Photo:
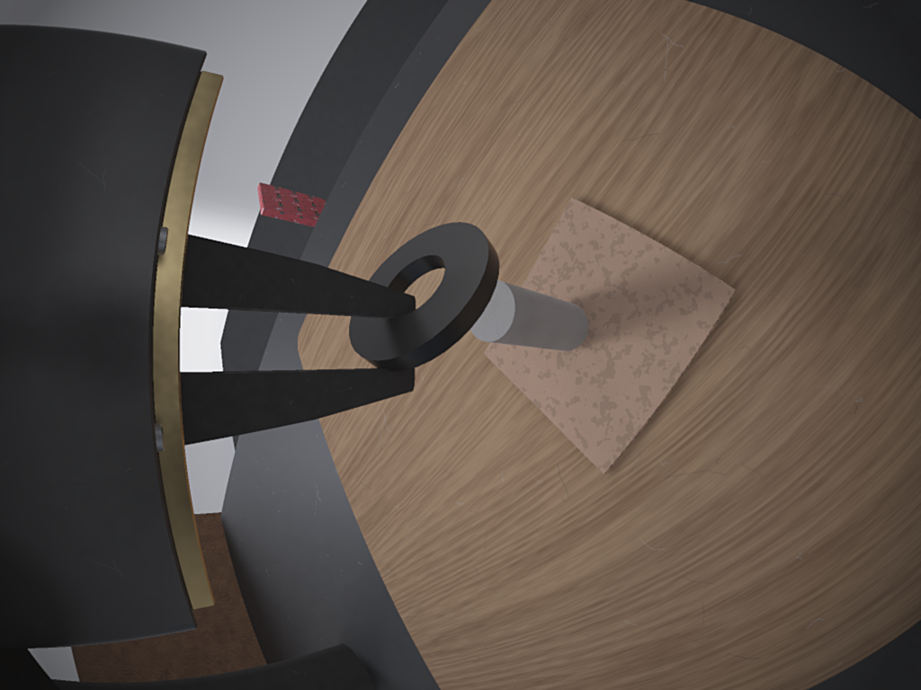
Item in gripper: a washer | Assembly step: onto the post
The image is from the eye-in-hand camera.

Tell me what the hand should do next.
Swing the washer's rear end 28 degrees toward the bottom of the picture, pivoting on its leading end. Then guide it straight on.
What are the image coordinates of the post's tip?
(489, 310)
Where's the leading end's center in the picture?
(425, 297)
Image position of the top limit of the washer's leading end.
(468, 235)
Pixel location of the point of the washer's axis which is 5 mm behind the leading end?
(414, 286)
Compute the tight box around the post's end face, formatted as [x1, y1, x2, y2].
[467, 279, 514, 341]
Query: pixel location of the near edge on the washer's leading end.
(486, 309)
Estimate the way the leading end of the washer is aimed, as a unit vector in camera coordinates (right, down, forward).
[0.54, 0.53, 0.66]
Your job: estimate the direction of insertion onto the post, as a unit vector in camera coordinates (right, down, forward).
[0.71, 0.07, 0.70]
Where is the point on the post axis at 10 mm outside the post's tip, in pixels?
(468, 306)
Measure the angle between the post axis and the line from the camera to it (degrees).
42 degrees
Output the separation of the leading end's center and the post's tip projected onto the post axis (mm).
27.2 mm
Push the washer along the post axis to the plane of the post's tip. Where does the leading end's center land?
(489, 310)
